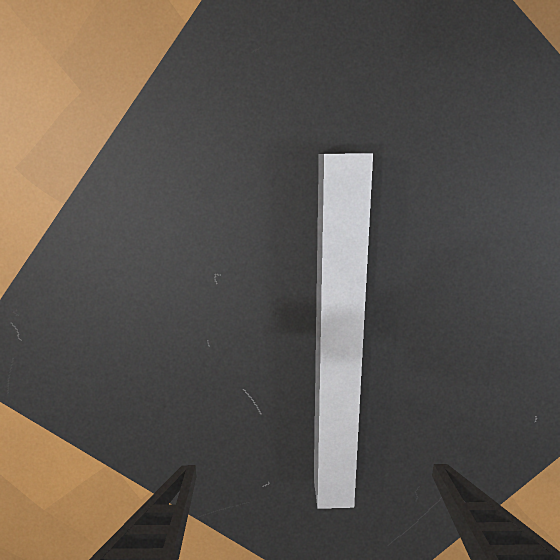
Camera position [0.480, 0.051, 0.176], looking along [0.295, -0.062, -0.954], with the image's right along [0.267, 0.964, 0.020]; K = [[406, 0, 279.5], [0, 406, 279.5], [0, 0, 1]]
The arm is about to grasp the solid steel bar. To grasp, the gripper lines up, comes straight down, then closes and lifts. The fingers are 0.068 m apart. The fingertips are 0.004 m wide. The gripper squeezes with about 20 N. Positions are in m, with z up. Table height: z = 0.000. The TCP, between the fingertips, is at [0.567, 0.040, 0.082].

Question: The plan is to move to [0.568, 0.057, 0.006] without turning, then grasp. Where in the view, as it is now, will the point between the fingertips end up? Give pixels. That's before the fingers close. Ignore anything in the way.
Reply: [336, 341]

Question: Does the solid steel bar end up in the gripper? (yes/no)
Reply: yes

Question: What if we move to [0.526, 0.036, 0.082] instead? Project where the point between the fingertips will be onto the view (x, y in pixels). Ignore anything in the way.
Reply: [262, 351]

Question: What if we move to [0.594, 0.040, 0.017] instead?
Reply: [315, 411]
